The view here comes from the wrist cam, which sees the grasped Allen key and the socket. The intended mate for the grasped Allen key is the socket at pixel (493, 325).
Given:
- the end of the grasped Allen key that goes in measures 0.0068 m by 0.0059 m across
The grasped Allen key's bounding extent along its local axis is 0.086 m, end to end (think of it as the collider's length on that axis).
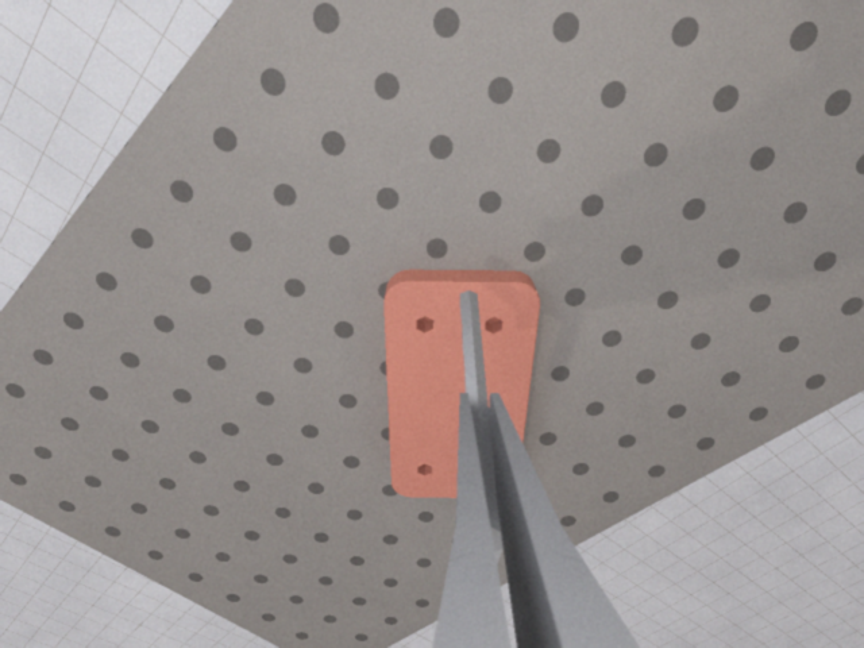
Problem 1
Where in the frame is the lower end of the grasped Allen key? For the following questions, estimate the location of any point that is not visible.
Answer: [468, 296]
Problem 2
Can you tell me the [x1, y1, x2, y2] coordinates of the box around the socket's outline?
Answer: [485, 317, 502, 333]
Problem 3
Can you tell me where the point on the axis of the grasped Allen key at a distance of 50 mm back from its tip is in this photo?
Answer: [478, 424]
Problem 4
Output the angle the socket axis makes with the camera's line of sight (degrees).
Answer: 30°
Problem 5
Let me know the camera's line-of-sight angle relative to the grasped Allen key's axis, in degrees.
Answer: 46°
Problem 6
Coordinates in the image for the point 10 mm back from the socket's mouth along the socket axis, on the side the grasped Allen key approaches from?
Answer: [496, 339]
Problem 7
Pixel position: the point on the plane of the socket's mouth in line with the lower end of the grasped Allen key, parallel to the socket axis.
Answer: [465, 276]
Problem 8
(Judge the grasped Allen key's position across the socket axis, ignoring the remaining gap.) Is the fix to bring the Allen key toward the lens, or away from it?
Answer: Away from the lens, 23 mm.
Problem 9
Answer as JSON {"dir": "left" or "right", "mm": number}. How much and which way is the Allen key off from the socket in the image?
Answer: {"dir": "left", "mm": 7}
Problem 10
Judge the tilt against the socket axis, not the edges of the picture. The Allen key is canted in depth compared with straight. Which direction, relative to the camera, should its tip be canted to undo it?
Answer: Away from the camera
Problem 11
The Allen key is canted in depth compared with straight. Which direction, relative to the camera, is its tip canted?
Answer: Toward the camera
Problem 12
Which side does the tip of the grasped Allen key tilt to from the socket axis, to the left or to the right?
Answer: Right
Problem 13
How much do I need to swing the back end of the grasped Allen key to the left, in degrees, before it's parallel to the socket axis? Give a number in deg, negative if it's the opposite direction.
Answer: -3
